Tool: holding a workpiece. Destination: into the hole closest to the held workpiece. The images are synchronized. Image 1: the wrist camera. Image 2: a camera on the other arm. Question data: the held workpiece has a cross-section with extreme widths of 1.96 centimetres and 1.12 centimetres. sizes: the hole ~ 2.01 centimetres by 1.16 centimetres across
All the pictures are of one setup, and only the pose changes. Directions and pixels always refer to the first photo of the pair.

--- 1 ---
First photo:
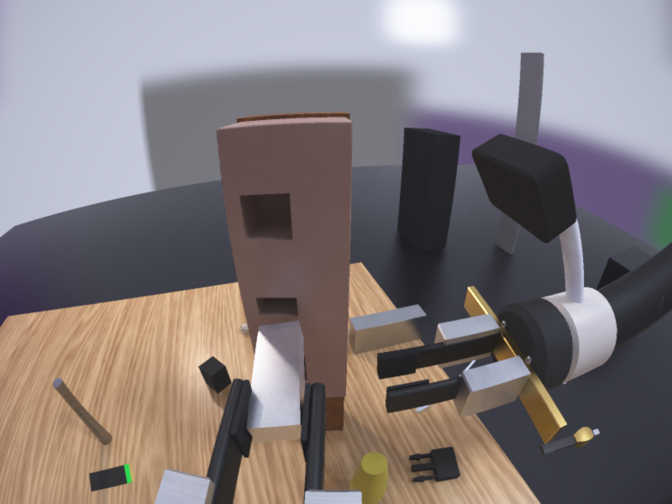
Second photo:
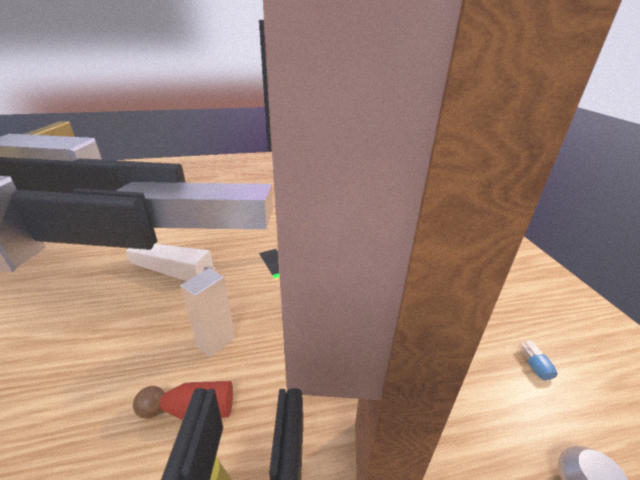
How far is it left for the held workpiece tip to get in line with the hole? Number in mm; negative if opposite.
4.1
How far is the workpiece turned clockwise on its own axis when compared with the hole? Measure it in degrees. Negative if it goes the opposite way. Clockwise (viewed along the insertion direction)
-8
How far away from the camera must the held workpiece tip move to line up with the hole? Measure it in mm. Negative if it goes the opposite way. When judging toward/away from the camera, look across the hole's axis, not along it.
-7.7
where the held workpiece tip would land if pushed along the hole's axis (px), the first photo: x=283, y=320
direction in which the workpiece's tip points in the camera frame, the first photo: [-0.10, -0.49, 0.87]

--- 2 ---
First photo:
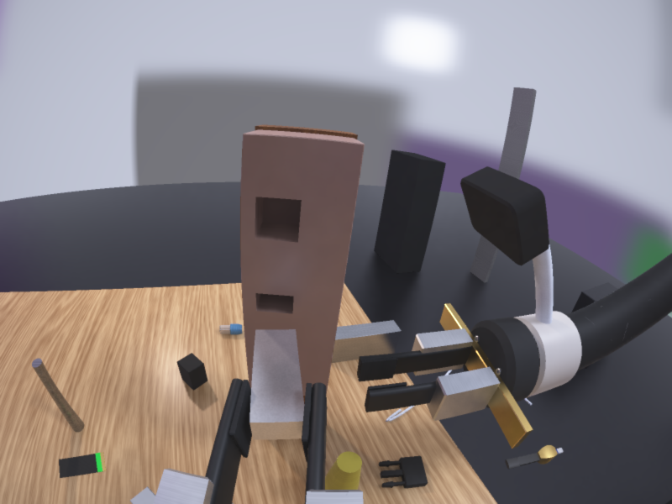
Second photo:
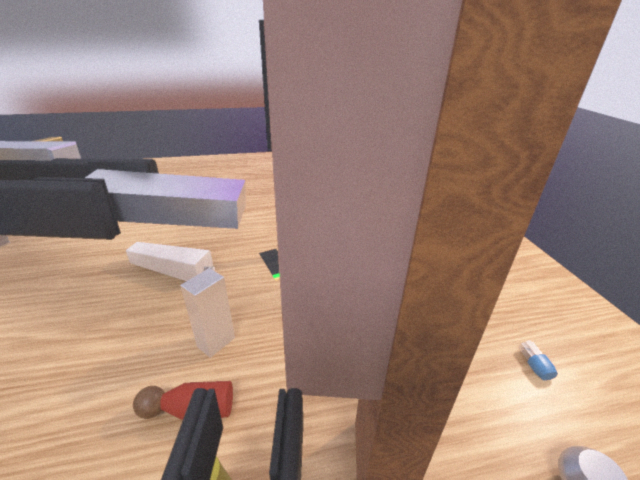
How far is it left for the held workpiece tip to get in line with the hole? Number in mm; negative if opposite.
3.5
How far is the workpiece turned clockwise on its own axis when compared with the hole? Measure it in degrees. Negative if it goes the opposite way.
-2
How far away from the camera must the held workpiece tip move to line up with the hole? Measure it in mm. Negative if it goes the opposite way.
-7.4
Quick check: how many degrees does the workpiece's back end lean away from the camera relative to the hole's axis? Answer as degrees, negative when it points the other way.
-5
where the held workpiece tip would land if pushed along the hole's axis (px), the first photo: x=279, y=315
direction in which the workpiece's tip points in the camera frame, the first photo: [-0.17, -0.38, 0.91]

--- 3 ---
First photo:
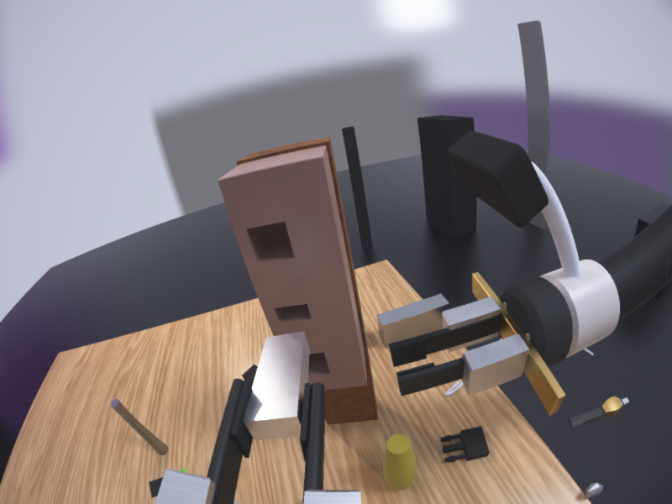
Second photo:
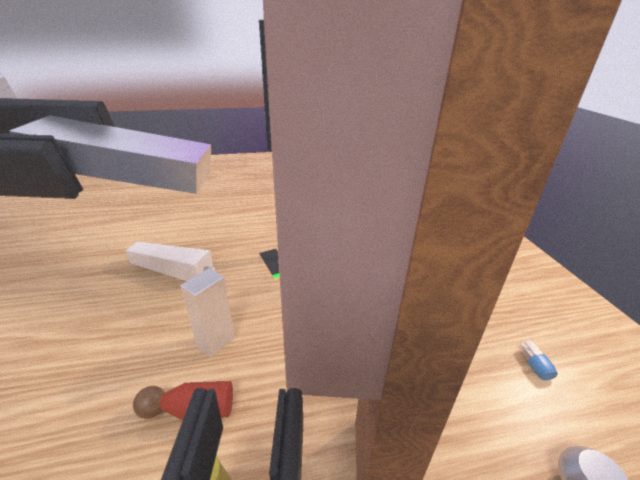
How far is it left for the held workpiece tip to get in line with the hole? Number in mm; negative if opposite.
0.2
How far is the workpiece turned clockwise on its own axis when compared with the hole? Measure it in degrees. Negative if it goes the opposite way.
-1
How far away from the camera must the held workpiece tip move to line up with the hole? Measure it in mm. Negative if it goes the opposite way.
6.5
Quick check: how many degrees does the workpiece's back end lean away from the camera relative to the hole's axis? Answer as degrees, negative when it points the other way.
-11
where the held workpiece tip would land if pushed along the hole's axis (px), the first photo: x=294, y=305
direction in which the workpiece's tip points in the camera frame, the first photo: [-0.05, -0.31, 0.95]

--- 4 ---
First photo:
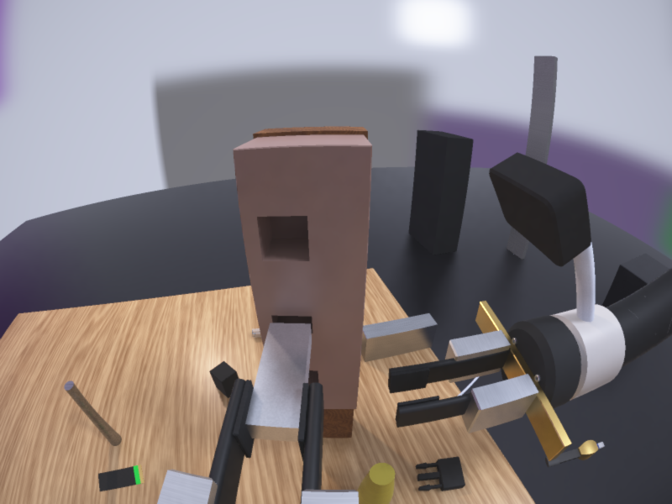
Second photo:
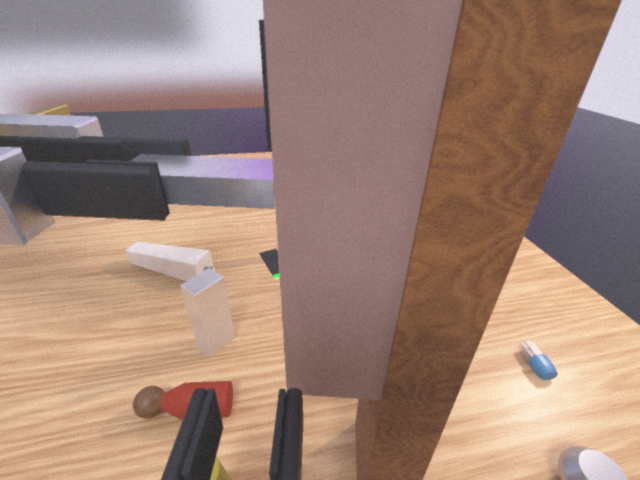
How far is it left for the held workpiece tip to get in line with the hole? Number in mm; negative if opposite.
0.0
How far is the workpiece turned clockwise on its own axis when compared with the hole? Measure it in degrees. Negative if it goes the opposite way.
0
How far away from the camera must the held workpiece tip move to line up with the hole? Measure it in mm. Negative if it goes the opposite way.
0.0
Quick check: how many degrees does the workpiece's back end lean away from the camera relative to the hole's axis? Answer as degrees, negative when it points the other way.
0
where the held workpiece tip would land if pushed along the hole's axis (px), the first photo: x=292, y=324
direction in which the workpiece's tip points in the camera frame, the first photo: [0.00, -0.49, 0.87]

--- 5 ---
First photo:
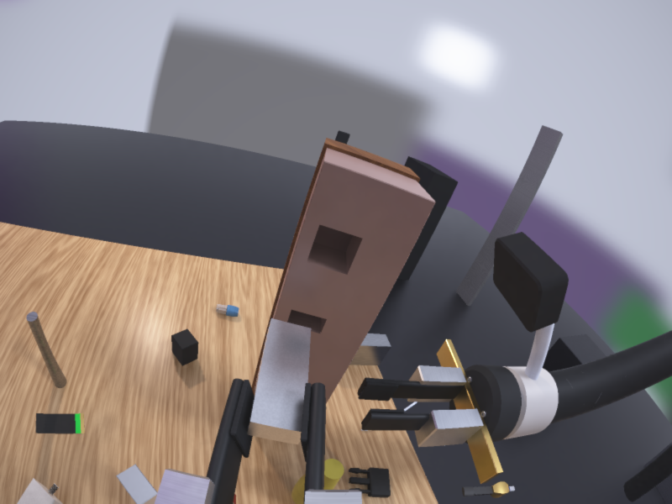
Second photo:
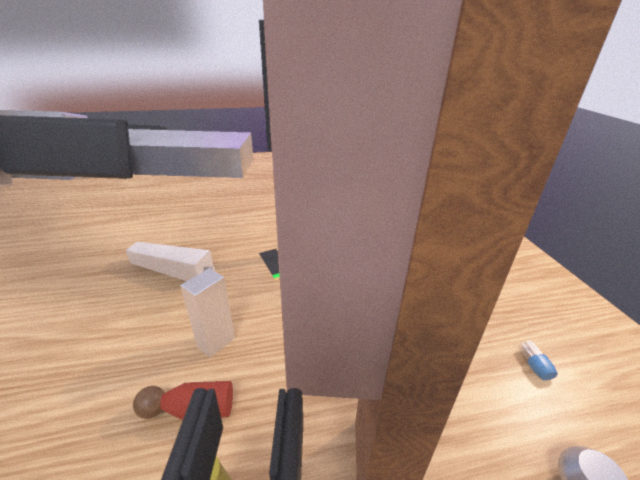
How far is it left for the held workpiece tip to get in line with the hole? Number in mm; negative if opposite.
-8.3
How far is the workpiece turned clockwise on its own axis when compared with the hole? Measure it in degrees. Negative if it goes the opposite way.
0
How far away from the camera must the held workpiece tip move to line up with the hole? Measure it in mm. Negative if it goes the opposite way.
8.5
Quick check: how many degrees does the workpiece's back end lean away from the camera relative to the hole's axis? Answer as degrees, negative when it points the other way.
0
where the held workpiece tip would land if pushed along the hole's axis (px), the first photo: x=293, y=307
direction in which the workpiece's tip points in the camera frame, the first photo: [-0.02, -0.49, 0.87]
